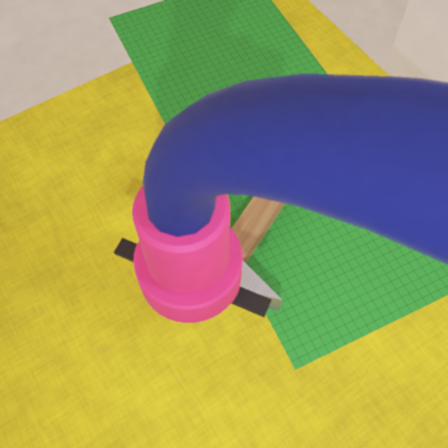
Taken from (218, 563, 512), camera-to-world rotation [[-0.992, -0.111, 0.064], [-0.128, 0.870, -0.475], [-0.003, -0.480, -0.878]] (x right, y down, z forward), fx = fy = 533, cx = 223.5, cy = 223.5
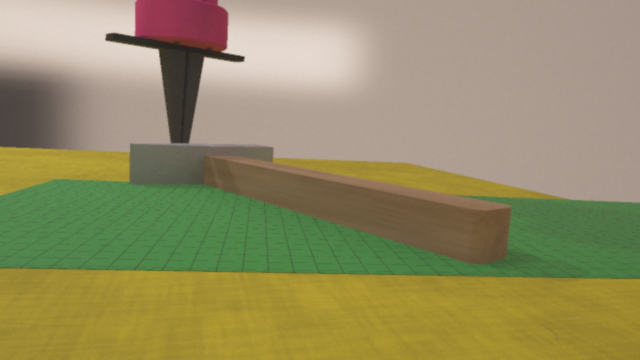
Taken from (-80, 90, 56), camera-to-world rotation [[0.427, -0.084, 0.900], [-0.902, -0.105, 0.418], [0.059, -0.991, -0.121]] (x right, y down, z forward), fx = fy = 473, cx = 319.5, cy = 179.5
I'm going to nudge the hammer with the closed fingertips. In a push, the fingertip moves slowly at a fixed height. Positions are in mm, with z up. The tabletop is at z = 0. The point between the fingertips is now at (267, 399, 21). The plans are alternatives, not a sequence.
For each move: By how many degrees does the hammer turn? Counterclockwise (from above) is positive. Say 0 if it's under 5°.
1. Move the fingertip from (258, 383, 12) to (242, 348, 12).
10
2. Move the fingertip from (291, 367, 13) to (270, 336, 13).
-6
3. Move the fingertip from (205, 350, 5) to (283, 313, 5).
19
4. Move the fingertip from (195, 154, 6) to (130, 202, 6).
-22
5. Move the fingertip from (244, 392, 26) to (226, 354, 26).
15
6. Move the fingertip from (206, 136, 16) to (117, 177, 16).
-20
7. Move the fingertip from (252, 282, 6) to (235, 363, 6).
-45
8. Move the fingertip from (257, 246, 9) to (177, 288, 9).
-37
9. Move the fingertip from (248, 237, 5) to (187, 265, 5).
-25
